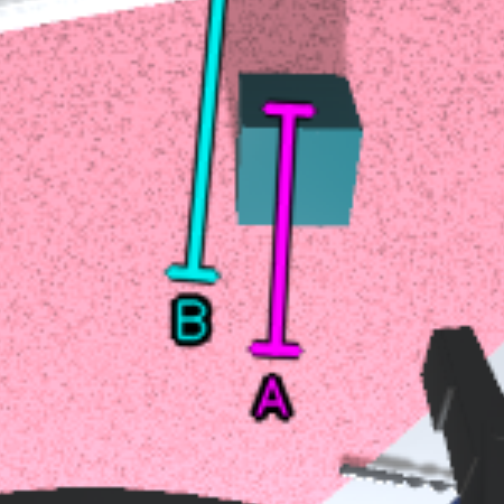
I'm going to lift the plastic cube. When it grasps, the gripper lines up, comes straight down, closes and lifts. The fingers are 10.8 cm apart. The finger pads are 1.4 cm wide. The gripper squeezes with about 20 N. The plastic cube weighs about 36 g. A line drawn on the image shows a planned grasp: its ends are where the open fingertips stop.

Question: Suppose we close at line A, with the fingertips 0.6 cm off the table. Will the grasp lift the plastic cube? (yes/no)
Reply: no
